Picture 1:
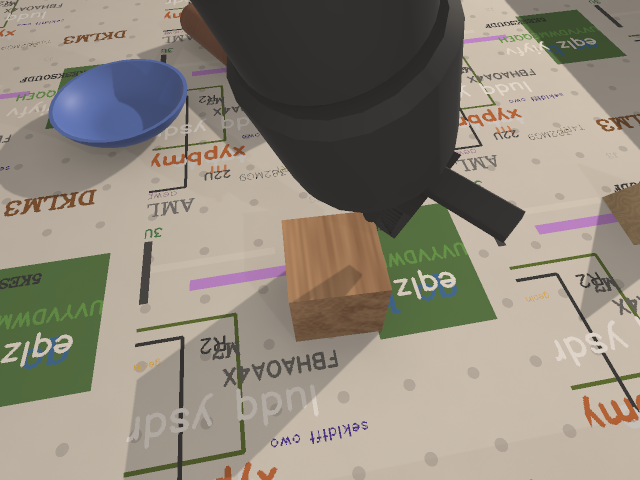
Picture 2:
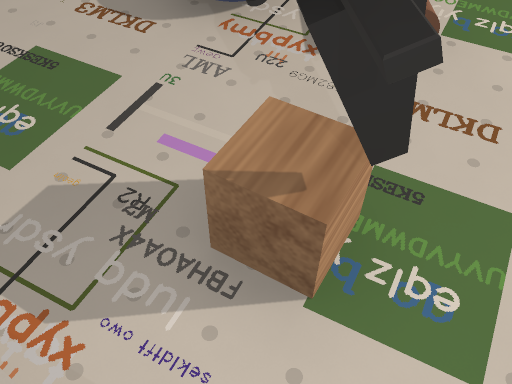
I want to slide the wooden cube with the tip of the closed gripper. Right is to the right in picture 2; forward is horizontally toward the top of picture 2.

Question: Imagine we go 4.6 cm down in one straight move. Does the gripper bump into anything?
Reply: Yes.
